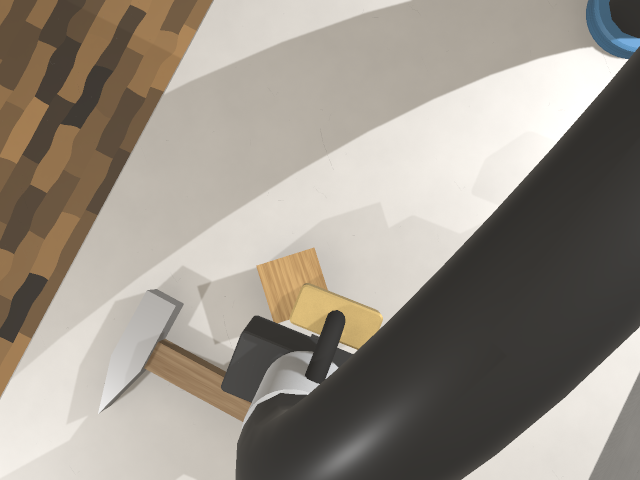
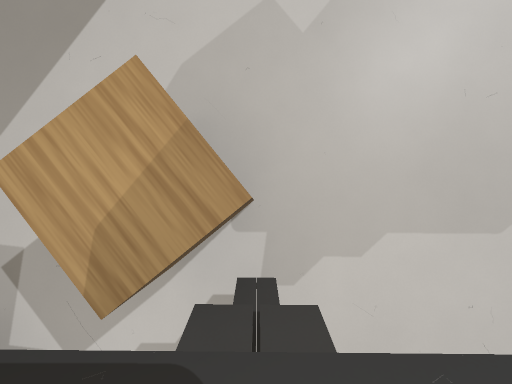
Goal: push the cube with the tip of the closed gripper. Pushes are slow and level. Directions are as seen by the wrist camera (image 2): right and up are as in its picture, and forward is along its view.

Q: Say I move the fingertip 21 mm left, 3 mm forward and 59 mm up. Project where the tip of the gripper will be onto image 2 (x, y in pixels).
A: (209, 166)

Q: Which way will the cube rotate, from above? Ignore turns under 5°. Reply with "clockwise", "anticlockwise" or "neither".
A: anticlockwise

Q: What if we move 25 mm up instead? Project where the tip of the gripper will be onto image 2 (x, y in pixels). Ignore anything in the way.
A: (256, 244)

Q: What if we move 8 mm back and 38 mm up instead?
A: (256, 214)
